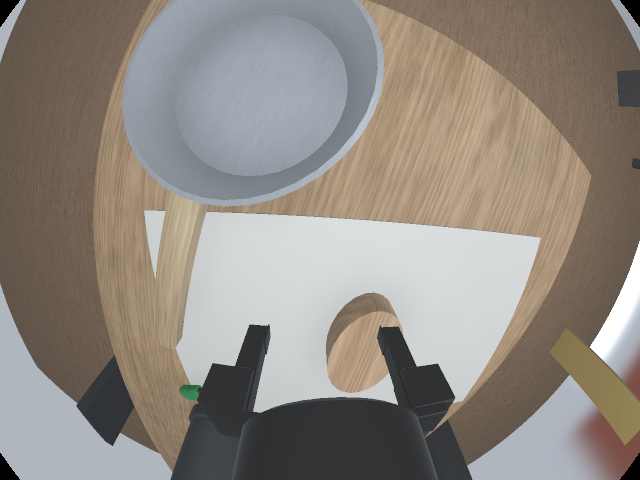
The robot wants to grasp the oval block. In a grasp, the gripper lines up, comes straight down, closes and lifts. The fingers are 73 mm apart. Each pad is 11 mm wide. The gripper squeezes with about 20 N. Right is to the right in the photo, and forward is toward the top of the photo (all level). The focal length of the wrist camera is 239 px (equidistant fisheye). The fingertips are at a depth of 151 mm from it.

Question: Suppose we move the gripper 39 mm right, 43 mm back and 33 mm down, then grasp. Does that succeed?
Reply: Yes

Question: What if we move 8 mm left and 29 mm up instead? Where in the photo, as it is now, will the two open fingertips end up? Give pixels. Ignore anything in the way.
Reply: (250, 360) and (376, 363)

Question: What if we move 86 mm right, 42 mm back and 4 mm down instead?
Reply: (386, 363) and (461, 353)
